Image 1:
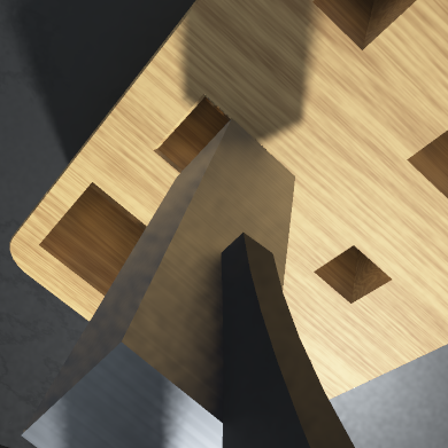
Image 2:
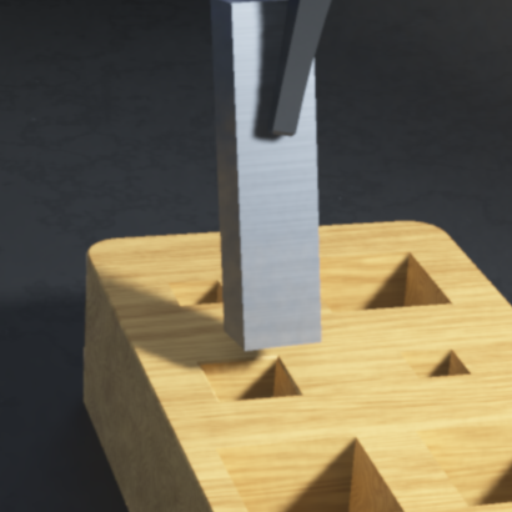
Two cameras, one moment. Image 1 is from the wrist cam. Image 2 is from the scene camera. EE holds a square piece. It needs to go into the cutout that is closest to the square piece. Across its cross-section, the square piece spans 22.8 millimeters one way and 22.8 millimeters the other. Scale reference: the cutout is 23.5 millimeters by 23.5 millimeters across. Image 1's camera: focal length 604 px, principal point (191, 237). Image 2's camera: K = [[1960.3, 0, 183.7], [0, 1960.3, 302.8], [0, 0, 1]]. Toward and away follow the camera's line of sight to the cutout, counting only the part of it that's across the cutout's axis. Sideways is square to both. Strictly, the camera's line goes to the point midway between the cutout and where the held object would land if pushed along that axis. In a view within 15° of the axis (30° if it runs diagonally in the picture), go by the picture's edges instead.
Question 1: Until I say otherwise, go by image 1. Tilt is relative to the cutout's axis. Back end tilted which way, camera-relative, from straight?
Toward the camera.

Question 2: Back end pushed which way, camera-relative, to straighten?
Away from the camera.

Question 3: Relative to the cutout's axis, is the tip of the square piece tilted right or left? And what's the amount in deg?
Left, 1.4 degrees
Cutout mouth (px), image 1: (210, 152)
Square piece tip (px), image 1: (234, 176)
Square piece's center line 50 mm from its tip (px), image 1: (202, 265)
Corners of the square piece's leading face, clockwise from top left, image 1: (231, 118), (295, 176), (237, 230), (176, 177)
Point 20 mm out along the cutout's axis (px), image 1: (189, 189)
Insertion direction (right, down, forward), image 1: [0.30, -0.59, 0.75]
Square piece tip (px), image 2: (272, 336)
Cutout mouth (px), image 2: (249, 378)
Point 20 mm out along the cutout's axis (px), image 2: (253, 316)
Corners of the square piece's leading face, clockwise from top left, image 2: (223, 331), (297, 323), (321, 342), (244, 350)
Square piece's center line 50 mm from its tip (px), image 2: (266, 166)
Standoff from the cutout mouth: 10.0 mm
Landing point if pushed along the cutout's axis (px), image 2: (269, 367)
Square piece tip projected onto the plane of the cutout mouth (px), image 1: (243, 158)

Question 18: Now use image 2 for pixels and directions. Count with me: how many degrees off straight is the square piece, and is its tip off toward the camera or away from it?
11.3 degrees, toward the camera.

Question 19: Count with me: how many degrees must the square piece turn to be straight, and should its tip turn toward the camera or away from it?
11.3 degrees, away from the camera.
